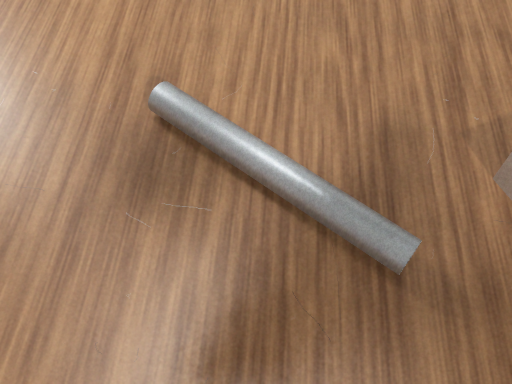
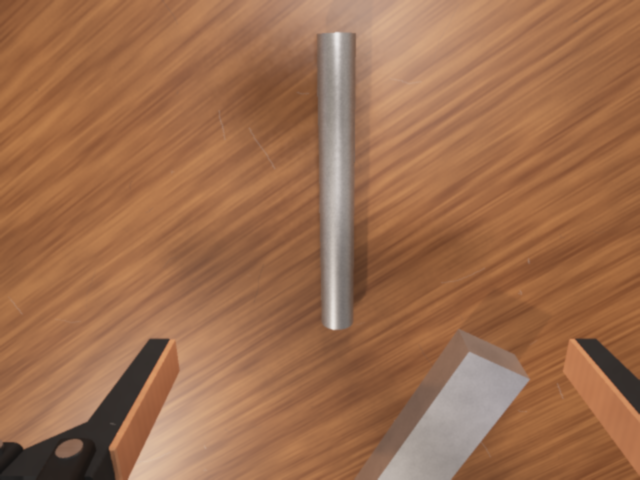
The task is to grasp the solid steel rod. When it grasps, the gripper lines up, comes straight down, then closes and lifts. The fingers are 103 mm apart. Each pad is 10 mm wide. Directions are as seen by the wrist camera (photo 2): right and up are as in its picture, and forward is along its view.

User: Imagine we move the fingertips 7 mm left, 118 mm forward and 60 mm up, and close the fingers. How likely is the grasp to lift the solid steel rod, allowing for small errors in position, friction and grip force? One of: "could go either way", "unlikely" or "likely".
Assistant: could go either way
